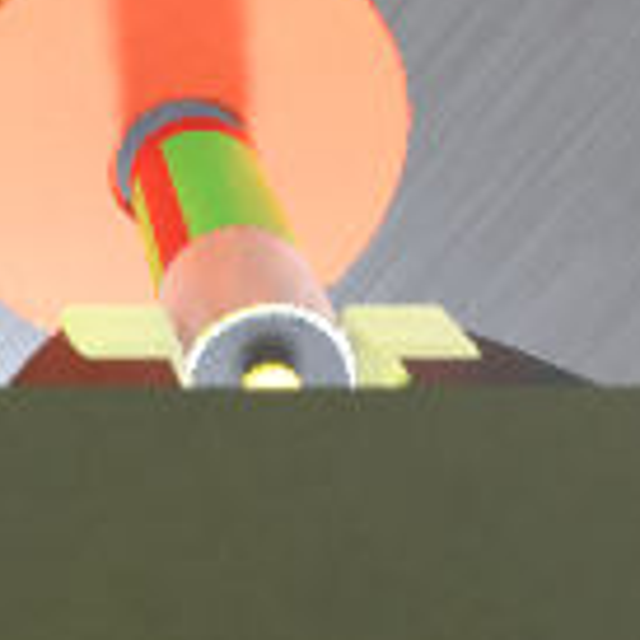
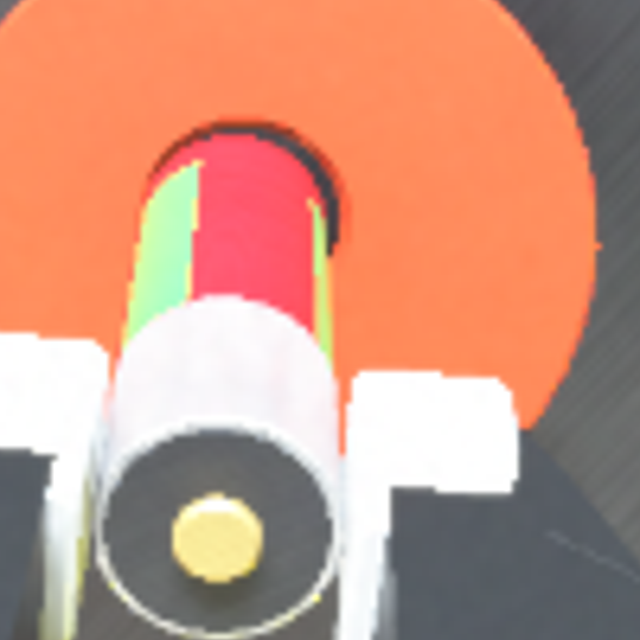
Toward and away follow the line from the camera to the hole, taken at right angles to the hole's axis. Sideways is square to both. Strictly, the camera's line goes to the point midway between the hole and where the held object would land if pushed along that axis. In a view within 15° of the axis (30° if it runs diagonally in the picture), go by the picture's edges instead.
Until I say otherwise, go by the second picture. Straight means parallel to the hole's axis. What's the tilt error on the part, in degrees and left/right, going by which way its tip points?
6° left
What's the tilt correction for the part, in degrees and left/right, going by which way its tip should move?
6° right
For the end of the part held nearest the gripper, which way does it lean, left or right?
right
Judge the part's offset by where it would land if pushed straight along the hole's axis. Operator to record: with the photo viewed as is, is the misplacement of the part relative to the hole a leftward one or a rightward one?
Leftward
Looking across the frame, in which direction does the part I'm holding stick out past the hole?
To the left.
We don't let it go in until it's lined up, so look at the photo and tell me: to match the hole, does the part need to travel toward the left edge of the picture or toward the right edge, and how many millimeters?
Toward the right edge, 0.9 mm
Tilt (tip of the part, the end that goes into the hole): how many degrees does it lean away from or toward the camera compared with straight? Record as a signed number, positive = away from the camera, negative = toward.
-3°
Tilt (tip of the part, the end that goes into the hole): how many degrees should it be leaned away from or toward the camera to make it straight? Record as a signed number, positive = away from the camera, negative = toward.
3°
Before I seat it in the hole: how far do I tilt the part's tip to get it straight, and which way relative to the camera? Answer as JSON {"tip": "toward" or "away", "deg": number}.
{"tip": "away", "deg": 3}
